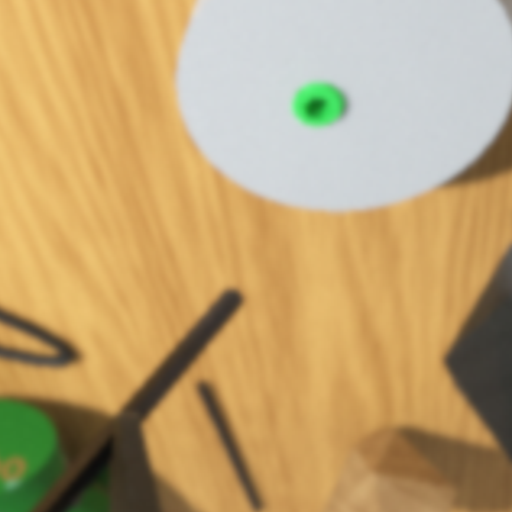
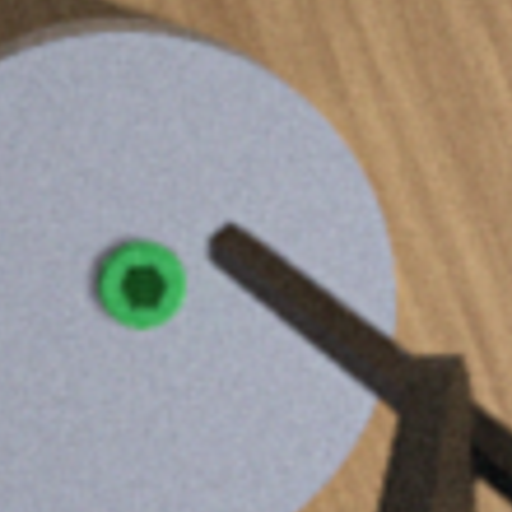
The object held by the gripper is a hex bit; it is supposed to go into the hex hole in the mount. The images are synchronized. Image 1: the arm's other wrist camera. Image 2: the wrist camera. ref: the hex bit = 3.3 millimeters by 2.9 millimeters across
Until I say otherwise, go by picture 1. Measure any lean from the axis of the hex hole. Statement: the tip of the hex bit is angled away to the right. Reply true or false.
true
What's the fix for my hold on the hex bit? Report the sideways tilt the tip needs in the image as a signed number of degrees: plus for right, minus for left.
-17.8°
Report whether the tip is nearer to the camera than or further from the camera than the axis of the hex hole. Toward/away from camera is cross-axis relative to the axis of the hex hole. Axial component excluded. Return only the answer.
Further
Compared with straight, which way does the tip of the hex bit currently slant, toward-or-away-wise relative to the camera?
Away from the camera
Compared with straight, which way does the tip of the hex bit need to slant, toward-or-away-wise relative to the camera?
Toward the camera
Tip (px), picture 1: [234, 296]
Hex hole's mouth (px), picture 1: [317, 108]
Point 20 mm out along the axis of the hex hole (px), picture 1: [294, 214]
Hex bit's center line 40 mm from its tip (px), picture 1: [65, 493]
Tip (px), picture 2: [227, 244]
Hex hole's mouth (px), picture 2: [142, 287]
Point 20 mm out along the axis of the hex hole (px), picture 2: [157, 347]
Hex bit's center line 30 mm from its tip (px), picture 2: [468, 433]
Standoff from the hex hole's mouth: 28.4 mm
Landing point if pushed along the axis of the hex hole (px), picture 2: [194, 176]
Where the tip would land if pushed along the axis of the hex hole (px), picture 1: [270, 148]
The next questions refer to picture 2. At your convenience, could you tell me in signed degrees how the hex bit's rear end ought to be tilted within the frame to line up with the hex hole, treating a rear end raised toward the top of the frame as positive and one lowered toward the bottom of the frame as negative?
+10.0°
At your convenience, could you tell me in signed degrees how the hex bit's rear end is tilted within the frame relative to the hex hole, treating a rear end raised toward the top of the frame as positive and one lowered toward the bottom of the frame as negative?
-10.0°
